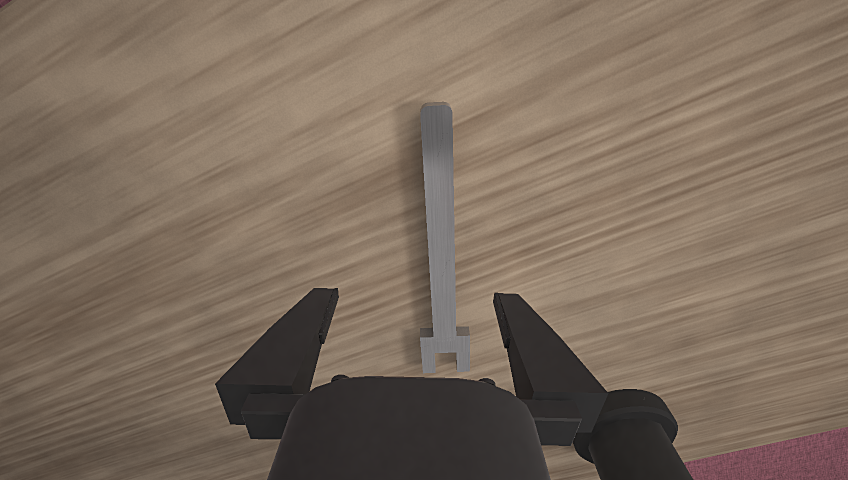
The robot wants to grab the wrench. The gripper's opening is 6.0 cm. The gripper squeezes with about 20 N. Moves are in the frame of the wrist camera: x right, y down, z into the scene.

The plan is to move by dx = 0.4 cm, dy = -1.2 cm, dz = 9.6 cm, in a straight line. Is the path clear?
Yes
